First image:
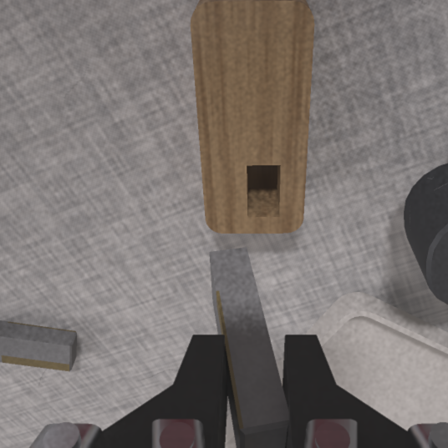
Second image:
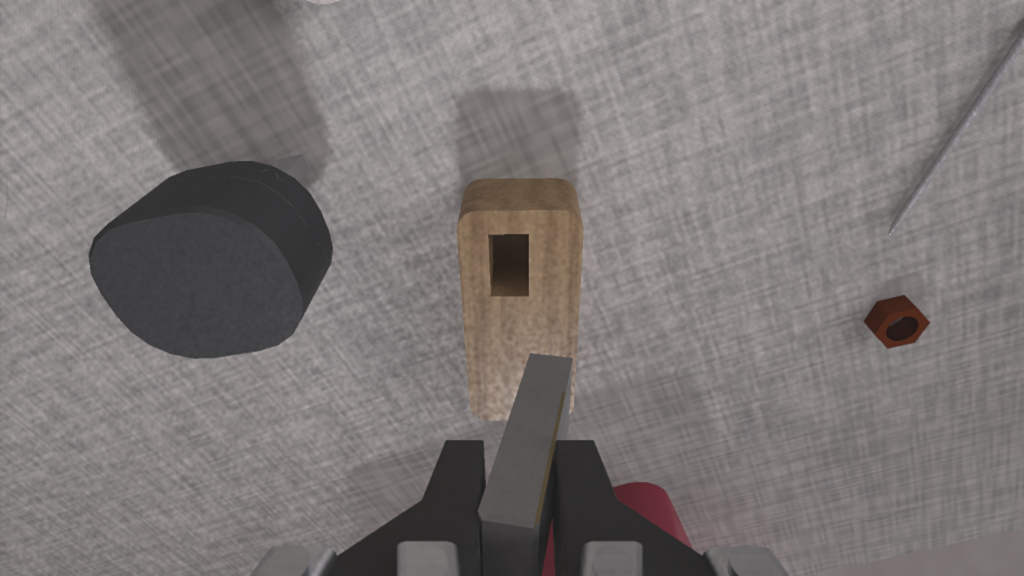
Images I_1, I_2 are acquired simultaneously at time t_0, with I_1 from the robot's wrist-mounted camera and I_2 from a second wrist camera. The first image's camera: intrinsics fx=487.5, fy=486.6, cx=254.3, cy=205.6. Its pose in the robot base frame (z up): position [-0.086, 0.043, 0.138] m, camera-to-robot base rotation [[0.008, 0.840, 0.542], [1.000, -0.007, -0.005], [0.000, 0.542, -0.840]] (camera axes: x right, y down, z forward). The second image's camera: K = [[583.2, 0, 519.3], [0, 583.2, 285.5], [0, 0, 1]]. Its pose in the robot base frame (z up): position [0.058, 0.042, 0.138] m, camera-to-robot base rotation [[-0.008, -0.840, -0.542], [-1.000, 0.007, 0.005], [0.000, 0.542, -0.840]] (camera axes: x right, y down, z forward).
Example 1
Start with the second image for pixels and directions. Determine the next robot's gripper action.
Tilt the held block's tail end 10.8 degrees right and 7.3 degrees away from the camera, pivoting on its leading end. Shift the held block 8.1 mm left and 3.3 mm towards the camera. Then slide it straight in.

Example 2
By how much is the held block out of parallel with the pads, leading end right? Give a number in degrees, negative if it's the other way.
11.0
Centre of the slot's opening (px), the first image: [263, 192]
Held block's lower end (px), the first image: [228, 273]
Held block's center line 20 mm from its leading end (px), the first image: [244, 352]
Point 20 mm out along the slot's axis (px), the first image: [264, 233]
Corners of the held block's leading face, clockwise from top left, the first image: [212, 251], [242, 247], [243, 292], [215, 296]
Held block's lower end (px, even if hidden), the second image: [550, 389]
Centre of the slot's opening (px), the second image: [509, 266]
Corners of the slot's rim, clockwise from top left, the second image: [488, 234], [528, 234], [528, 296], [490, 296]
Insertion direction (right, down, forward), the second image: [0.00, -0.54, 0.84]
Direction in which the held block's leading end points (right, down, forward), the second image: [0.19, -0.43, 0.88]
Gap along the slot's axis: 39.0 mm
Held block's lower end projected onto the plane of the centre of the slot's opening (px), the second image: [543, 277]
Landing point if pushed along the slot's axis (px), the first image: [234, 182]

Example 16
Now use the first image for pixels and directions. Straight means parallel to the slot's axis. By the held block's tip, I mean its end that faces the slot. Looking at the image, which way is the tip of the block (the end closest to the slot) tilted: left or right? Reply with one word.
left

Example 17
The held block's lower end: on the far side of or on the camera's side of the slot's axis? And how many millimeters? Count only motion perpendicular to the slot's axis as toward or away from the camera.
3.0 mm to the camera's side

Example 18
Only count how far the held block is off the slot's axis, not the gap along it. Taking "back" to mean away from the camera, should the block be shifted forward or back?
back
